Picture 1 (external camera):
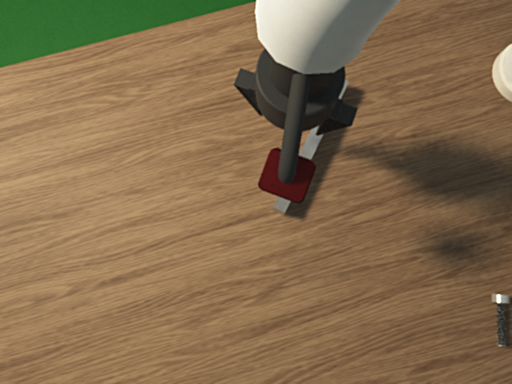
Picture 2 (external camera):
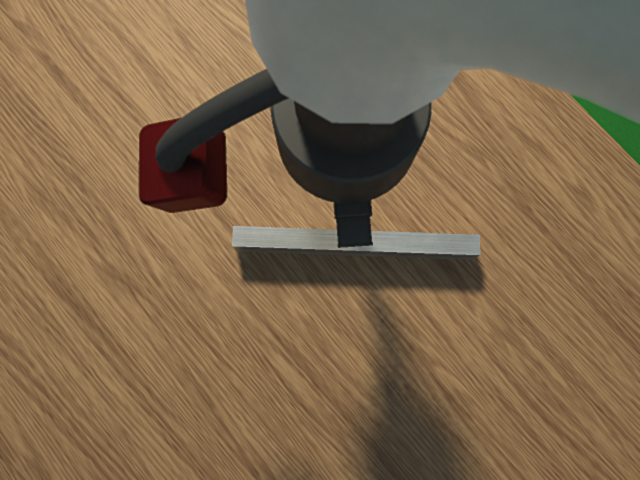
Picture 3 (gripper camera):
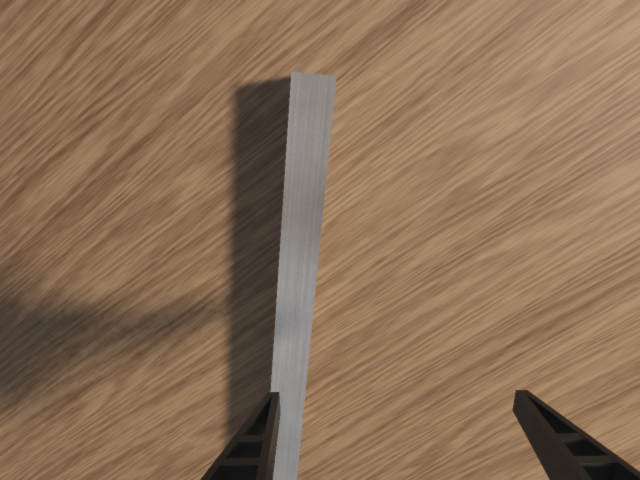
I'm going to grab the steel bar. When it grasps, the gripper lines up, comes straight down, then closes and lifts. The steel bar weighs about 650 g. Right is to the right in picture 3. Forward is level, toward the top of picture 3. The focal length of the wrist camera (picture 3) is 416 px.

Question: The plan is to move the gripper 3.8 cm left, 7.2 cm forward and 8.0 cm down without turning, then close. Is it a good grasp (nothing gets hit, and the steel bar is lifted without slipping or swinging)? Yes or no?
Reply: No

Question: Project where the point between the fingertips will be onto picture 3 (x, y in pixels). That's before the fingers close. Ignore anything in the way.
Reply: (278, 112)

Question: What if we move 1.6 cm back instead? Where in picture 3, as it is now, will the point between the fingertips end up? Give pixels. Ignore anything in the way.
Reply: (393, 448)

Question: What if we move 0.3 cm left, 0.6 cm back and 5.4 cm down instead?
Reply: (364, 319)
